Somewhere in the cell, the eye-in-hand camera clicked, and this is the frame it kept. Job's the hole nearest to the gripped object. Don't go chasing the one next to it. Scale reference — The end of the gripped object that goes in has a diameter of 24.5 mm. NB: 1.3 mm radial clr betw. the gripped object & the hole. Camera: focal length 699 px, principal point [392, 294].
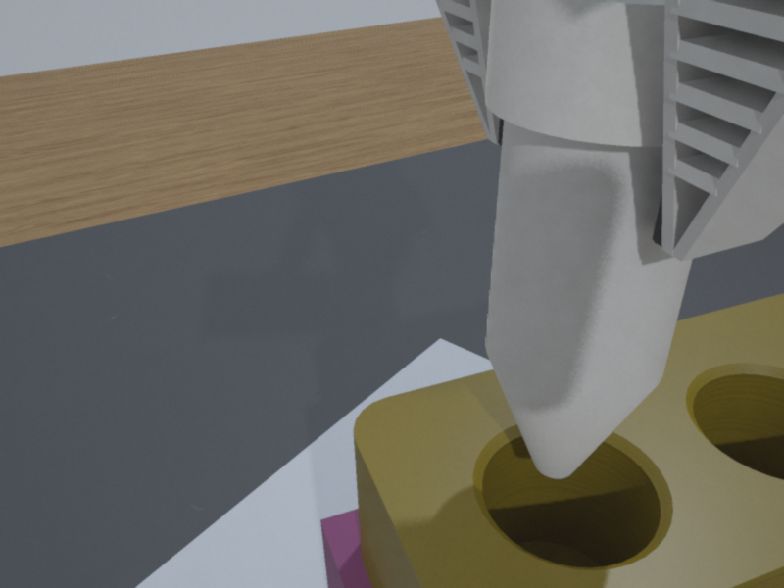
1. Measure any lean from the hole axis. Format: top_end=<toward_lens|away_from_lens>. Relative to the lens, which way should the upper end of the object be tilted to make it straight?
top_end=toward_lens

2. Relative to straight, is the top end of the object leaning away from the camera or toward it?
It leans 2 degrees away from the camera.

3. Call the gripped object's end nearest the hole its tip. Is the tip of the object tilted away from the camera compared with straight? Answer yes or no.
no

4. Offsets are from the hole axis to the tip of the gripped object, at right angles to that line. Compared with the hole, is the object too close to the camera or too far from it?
Too far

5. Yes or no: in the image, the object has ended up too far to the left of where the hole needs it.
Yes
